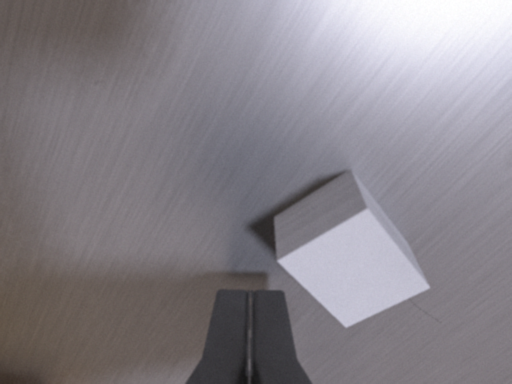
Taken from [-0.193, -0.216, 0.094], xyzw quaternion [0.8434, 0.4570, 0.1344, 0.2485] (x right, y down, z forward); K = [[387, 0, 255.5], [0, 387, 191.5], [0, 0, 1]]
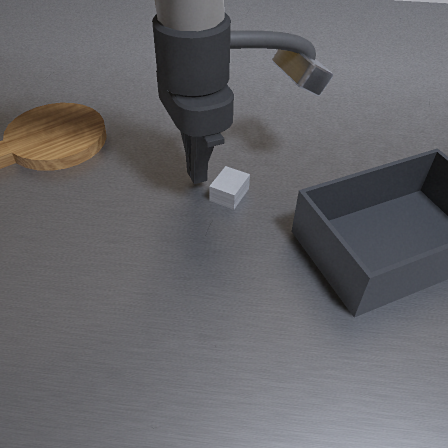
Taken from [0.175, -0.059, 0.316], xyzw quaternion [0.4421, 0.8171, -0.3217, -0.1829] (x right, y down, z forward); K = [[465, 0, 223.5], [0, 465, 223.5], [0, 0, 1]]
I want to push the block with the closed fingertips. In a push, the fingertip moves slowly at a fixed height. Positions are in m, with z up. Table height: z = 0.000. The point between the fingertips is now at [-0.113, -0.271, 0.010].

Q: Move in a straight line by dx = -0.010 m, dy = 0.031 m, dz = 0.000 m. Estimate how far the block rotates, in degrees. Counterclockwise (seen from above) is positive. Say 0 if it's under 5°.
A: -28
